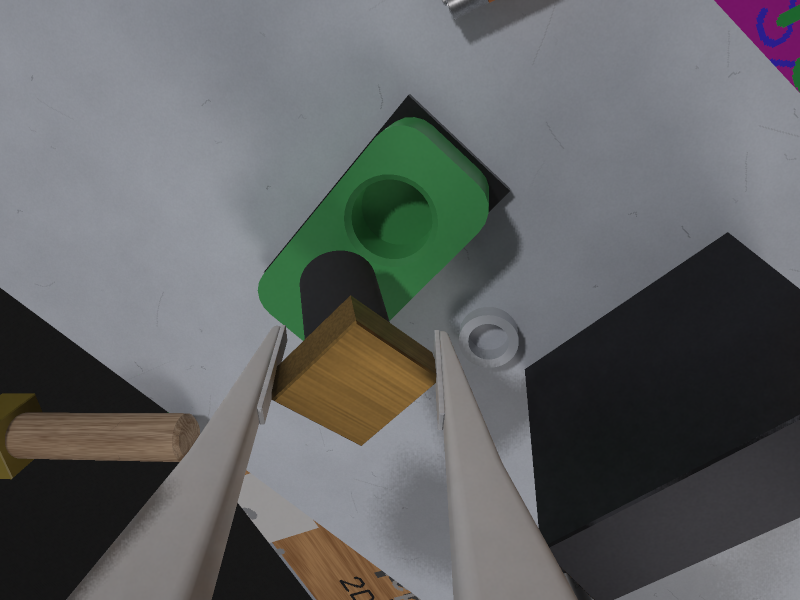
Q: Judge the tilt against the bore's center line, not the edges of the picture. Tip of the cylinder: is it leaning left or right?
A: Left.
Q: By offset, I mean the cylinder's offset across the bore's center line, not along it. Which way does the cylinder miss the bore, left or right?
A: left
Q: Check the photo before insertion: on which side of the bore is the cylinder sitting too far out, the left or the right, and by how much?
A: The left, 13.8 mm
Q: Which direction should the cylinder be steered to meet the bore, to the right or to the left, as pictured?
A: It should be steered to the right.
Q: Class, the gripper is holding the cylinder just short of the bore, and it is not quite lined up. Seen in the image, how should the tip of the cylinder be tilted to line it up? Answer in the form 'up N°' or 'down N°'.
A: down 11°
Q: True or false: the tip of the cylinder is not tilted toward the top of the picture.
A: False
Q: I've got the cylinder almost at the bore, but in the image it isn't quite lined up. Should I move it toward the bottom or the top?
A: top
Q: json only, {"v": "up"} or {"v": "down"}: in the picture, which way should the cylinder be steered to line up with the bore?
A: {"v": "up"}
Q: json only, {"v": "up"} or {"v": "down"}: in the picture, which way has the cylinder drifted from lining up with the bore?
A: {"v": "down"}
